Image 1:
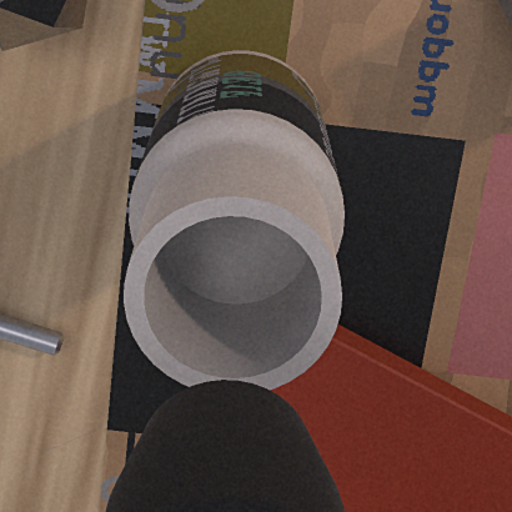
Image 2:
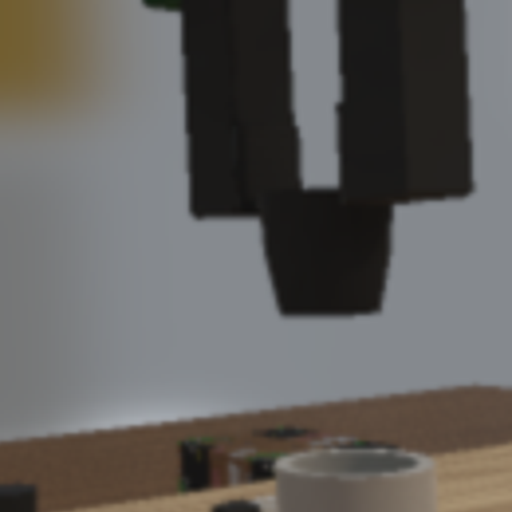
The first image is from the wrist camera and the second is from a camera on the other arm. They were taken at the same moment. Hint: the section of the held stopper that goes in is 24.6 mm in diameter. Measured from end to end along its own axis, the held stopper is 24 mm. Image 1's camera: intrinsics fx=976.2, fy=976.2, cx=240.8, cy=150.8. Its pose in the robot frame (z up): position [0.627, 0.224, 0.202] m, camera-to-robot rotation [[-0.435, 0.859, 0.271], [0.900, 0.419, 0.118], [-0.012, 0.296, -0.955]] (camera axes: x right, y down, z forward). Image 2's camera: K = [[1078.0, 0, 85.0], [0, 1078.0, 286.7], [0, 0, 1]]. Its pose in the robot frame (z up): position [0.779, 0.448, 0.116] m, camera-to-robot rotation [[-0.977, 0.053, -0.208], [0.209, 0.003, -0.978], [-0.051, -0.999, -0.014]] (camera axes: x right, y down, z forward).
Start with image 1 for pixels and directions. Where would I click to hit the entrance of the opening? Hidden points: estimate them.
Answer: (232, 299)
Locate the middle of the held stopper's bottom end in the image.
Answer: (225, 454)
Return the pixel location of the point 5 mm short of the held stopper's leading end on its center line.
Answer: (225, 482)
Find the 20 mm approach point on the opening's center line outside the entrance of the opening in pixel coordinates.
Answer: (229, 371)
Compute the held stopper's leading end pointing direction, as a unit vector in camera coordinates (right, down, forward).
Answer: [-0.01, -0.31, 0.95]
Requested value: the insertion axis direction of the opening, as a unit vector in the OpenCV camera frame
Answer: [0.01, -0.30, 0.96]
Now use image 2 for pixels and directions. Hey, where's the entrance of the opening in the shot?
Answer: (353, 462)
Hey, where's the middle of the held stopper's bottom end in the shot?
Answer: (329, 313)
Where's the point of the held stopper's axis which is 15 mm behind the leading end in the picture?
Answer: (326, 237)
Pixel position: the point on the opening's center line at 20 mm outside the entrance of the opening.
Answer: (348, 362)
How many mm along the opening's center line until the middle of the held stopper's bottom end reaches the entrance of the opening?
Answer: 30.2 mm
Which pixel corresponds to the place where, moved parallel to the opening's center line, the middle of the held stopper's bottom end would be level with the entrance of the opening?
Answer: (337, 466)
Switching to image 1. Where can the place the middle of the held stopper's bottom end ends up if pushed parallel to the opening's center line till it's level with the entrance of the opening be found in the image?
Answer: (231, 330)
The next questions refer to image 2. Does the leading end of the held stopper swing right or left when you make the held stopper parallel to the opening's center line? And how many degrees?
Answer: 0 deg
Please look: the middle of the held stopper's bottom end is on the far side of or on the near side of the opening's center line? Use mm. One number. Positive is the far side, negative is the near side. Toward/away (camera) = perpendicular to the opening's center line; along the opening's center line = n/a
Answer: -3.7
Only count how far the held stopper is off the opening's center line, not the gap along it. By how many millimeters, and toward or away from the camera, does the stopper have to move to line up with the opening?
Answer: 3.7 mm away from the camera.
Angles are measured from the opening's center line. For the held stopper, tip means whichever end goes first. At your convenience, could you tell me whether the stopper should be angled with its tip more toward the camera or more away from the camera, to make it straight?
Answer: Toward
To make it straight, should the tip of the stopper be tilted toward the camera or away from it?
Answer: The tip should be tilted 2° toward the camera.
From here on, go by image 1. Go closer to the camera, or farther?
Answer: Closer.
